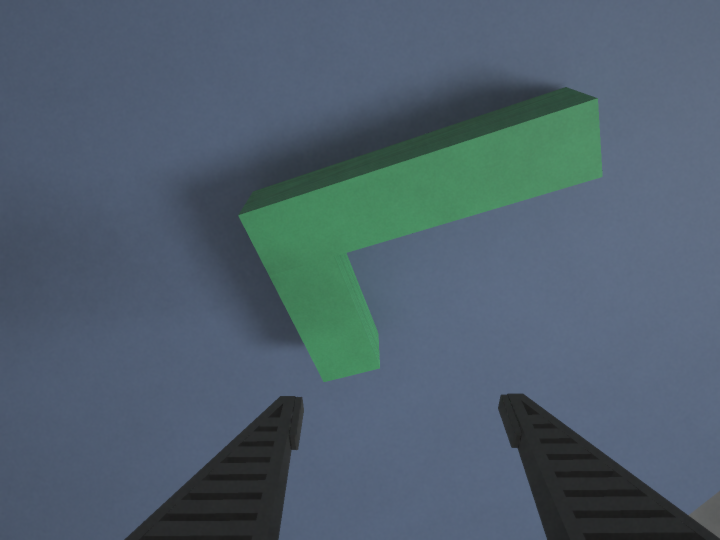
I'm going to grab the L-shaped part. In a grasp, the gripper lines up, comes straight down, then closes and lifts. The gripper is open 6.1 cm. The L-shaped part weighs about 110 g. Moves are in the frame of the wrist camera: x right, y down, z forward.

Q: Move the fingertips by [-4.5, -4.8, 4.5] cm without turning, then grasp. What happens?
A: It's held firmly, and lifts cleanly.
